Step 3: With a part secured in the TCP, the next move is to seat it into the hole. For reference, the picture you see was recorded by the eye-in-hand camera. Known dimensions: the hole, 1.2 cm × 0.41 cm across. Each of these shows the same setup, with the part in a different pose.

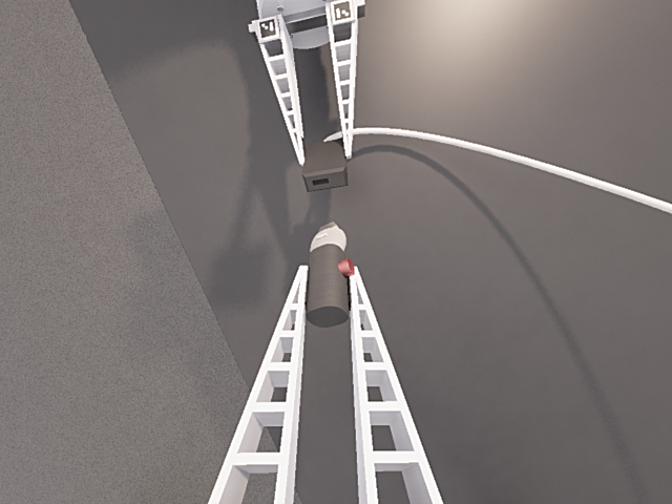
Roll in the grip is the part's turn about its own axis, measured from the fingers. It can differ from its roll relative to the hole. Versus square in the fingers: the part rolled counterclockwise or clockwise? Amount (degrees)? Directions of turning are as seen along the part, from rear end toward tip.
Counterclockwise, 30.1°

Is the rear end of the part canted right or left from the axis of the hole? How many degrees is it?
0.0°

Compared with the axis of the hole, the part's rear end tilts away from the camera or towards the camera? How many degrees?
0.0°
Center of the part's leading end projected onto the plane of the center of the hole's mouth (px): (328, 184)

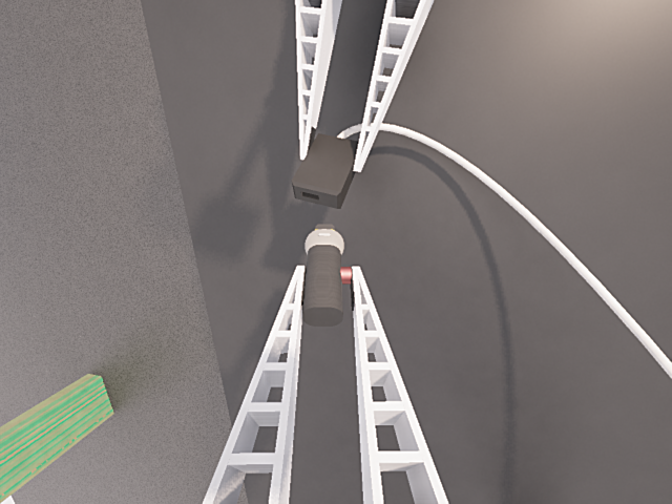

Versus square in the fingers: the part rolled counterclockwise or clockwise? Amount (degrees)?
0.0°

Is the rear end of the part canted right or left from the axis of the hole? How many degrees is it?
Right, 12.9°

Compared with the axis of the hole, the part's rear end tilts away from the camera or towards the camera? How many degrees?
Towards, 18.7°
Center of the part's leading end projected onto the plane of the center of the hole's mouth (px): (331, 209)
